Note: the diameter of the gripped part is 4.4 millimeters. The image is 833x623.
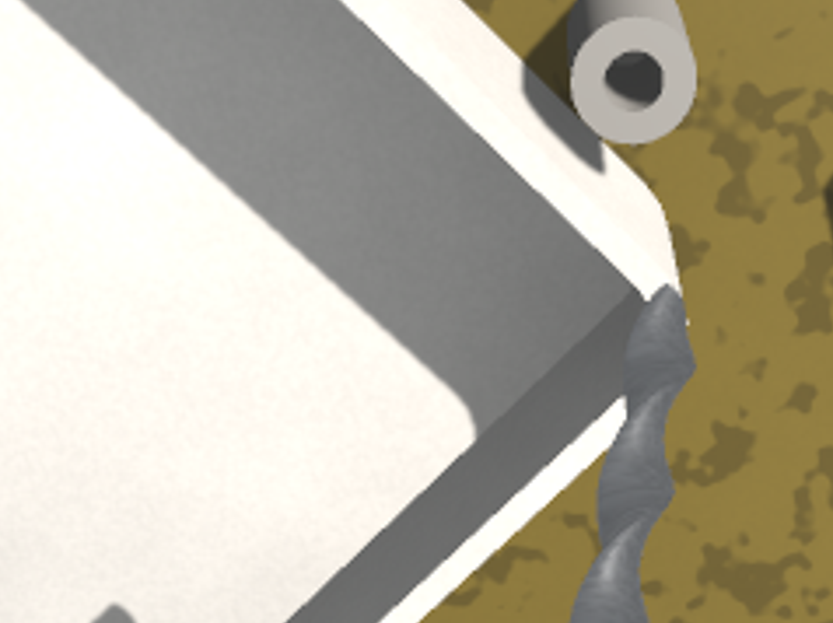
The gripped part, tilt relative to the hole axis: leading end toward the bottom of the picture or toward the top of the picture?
up
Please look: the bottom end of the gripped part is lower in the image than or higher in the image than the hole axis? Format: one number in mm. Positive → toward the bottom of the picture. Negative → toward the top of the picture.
2.2
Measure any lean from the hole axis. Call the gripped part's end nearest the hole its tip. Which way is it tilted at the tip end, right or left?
right
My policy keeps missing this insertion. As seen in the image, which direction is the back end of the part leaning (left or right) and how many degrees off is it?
Left, 9.2 degrees
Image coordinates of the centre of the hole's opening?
(633, 81)
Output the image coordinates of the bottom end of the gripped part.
(669, 312)
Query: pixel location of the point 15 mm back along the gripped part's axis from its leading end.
(638, 479)
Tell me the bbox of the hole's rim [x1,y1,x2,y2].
[604, 50, 663, 111]
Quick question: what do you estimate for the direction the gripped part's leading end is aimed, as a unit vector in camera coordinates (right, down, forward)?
[0.19, -0.76, 0.62]
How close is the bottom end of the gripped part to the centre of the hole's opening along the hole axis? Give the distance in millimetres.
Hard to tell from nearly end-on: probably 35 to 54 mm. A look from the side would settle it.
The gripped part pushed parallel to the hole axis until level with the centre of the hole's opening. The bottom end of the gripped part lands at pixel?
(633, 109)
